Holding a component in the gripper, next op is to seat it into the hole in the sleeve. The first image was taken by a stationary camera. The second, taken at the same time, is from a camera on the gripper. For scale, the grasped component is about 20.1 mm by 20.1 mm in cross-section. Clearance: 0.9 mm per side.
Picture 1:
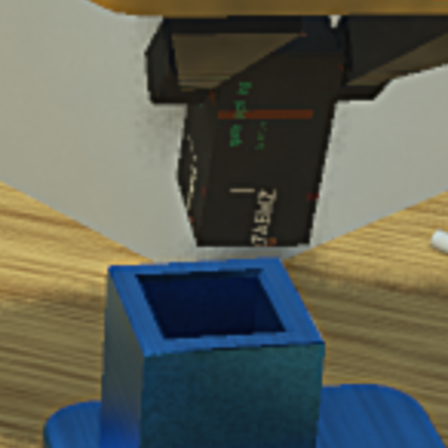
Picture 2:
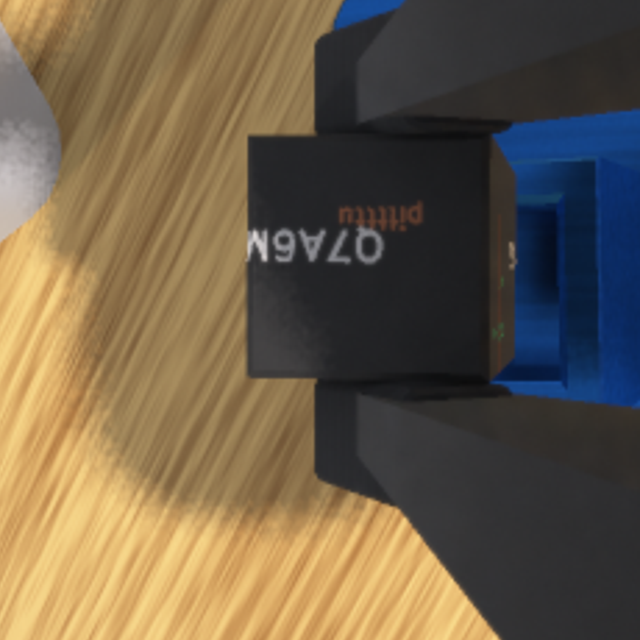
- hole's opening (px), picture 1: (214, 302)
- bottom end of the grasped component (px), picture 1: (241, 214)
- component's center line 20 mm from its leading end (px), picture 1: (257, 121)
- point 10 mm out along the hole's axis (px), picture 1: (217, 254)
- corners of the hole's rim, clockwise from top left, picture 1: (142, 277), (258, 271), (288, 329), (167, 336)
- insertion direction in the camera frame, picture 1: [-0.07, 0.84, 0.54]
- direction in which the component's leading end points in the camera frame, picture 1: [-0.15, 0.73, 0.67]
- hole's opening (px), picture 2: (470, 293)
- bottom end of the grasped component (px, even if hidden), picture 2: (425, 265)
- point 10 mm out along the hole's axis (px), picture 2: (447, 296)
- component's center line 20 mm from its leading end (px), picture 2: (400, 261)
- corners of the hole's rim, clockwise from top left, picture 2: (385, 209), (555, 203), (558, 382), (389, 380)
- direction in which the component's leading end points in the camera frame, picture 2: [0.17, 0.01, 0.98]
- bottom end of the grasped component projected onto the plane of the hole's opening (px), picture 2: (468, 263)
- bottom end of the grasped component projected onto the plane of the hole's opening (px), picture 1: (234, 301)
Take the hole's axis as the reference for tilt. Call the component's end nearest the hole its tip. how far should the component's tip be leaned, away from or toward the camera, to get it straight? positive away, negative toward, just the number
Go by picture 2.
-11°
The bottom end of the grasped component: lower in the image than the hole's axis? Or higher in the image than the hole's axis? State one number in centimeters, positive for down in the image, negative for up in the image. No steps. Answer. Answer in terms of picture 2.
-0.38
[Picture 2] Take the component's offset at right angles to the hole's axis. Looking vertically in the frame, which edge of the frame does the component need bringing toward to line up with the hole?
The bottom edge
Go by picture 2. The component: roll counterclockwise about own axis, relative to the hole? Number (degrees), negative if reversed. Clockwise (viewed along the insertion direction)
-1
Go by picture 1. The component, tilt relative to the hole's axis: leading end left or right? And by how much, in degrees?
4° left
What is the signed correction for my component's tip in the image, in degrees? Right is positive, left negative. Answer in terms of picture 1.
4°
